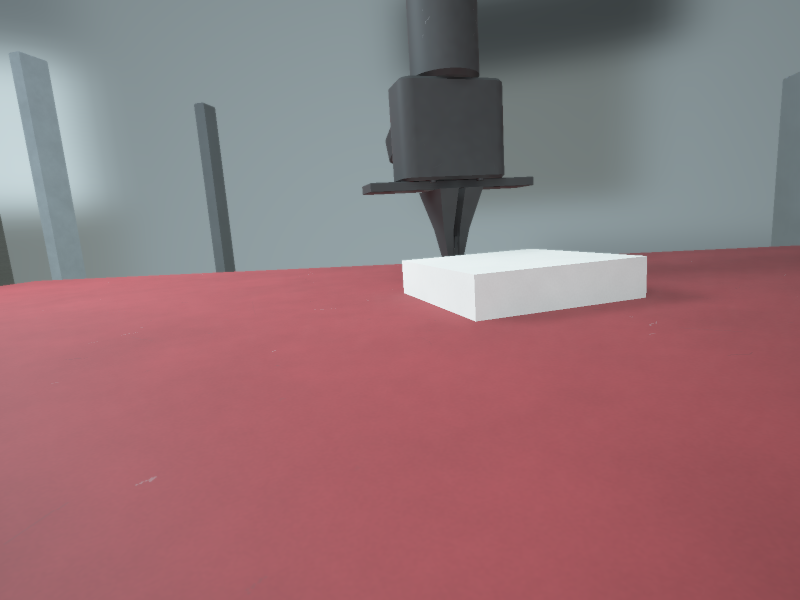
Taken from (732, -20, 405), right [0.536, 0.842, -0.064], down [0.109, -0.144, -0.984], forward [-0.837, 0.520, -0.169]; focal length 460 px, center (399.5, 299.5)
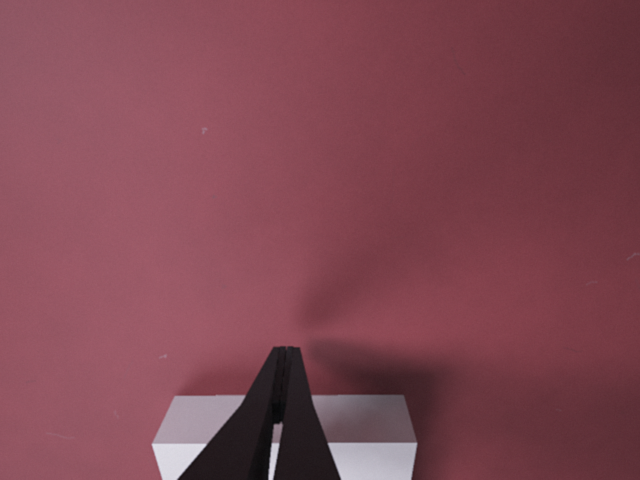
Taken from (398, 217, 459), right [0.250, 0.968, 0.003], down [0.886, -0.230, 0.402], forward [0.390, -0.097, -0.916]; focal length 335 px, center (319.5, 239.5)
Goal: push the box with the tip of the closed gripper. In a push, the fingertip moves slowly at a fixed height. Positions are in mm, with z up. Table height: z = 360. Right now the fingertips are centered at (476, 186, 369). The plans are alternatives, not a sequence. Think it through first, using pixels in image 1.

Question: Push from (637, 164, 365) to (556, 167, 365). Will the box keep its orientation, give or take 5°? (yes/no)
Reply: Center of mass: (509, 276)
Path: (668, 305) to (519, 287)
Looking along the push, its line passes 1 mm right of the center of mass.
That leaves almost no lever to turn it.
Answer: yes

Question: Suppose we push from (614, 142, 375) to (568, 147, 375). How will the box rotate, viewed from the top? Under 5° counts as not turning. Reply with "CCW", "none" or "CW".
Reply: Center of mass: (509, 276)
Path: (582, 282) to (508, 274)
Looking along the push, its line passes 17 mm left of the center of mass.
Pushing on the left turns it clockwise.
Answer: CW

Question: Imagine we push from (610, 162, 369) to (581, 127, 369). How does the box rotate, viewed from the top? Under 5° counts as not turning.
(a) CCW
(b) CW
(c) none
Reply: Center of mass: (509, 276)
Path: (603, 289) to (498, 294)
Looking along the push, its line passes 49 mm left of the center of mass.
Pushing on the left turns it clockwise.
Answer: b

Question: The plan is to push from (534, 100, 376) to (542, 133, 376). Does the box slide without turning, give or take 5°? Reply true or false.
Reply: Center of mass: (509, 276)
Path: (392, 279) to (454, 272)
Looking along the push, its line passes 1 mm right of the center of mass.
That leaves almost no lever to turn it.
Answer: true
